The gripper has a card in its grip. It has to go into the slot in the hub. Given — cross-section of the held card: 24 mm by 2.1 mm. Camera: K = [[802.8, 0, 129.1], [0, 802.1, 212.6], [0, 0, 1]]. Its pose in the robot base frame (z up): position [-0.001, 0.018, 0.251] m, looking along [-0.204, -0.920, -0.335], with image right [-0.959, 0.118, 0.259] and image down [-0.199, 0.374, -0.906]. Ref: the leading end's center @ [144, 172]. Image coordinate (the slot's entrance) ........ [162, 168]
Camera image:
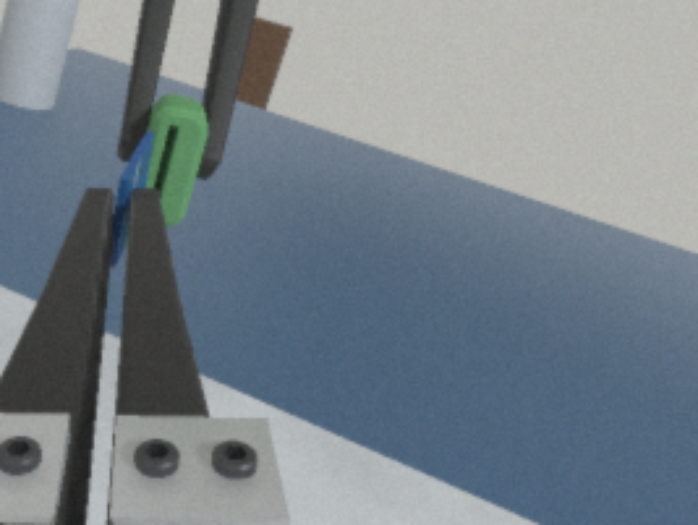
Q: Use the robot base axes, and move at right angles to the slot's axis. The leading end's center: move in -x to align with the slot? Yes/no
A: yes
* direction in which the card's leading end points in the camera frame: [0.22, -0.42, 0.88]
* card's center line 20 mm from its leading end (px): [128, 203]

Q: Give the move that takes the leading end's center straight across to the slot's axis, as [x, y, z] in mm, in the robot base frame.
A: [-4.9, 0.7, 1.2]
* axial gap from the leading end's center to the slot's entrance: 4 mm
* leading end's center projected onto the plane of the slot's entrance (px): [144, 168]

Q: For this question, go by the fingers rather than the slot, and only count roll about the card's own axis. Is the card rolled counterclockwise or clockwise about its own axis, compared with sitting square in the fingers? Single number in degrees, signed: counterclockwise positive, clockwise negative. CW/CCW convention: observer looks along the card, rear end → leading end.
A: -8
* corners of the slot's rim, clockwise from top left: [169, 125], [178, 127], [156, 209], [148, 208]

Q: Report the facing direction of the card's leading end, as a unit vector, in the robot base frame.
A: [-0.30, -0.94, 0.14]
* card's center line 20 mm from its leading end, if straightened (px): [143, 198]
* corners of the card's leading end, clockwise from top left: [147, 130], [155, 132], [141, 212], [134, 211]

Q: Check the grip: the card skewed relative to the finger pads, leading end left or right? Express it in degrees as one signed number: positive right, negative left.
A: 11

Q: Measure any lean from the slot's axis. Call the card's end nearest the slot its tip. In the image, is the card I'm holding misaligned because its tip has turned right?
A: Yes

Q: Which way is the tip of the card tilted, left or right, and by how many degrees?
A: Right, 11 degrees

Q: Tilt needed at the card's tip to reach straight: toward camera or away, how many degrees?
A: Away, 4°
